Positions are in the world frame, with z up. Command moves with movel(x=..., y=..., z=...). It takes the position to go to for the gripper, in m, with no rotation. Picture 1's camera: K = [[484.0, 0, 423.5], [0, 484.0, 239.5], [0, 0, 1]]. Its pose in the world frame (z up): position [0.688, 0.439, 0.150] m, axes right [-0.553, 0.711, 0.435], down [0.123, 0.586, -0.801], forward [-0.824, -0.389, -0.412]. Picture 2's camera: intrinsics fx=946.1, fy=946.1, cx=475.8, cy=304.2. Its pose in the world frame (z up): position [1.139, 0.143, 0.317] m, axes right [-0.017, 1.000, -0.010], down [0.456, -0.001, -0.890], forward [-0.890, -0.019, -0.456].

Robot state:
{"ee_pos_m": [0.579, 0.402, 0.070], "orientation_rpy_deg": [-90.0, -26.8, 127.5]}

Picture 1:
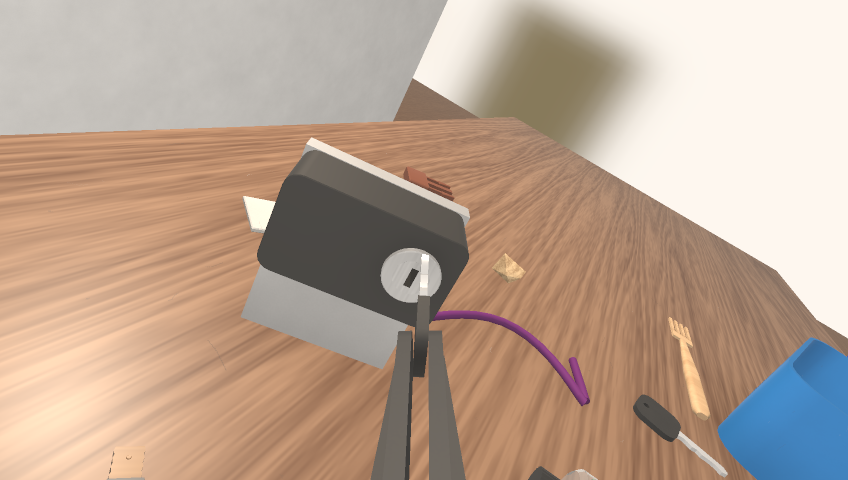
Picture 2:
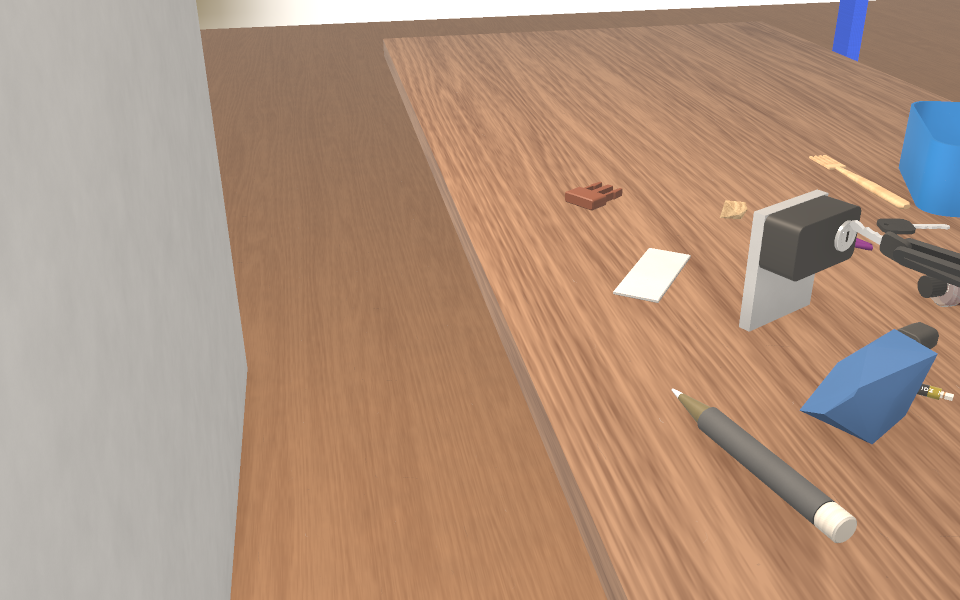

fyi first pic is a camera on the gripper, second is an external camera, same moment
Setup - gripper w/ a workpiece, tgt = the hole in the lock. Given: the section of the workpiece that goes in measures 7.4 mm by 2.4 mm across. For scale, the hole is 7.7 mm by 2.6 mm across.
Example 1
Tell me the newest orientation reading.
[-90.0, -26.8, 127.5]
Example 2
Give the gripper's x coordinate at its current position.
0.579 m
